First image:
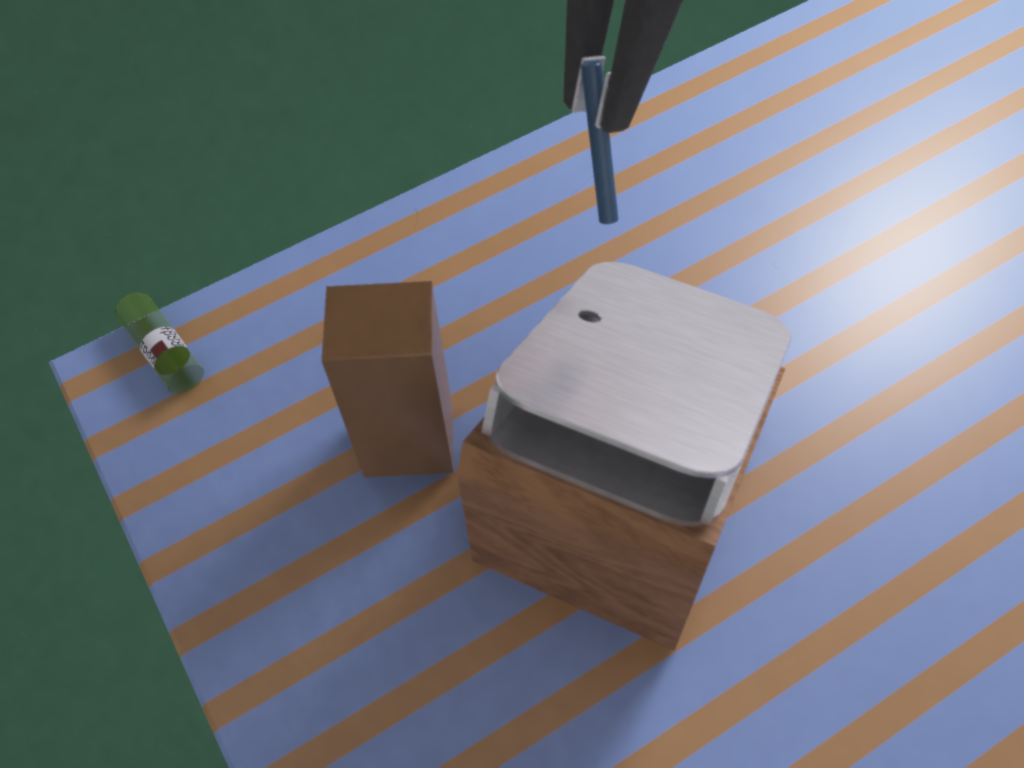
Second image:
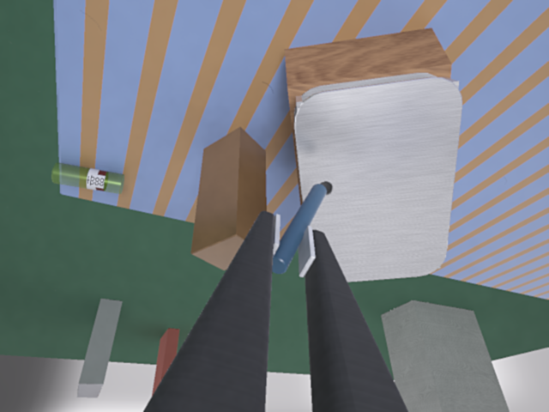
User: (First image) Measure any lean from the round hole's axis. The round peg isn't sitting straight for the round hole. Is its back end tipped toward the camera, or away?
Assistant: Away
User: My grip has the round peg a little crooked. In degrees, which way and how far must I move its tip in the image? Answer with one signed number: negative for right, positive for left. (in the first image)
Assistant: 19.3°
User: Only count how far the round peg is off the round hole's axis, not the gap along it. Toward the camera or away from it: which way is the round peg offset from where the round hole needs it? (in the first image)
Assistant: Away
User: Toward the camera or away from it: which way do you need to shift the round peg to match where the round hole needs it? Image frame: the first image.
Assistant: Toward
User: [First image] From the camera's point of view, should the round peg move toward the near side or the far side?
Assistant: Toward the near side.
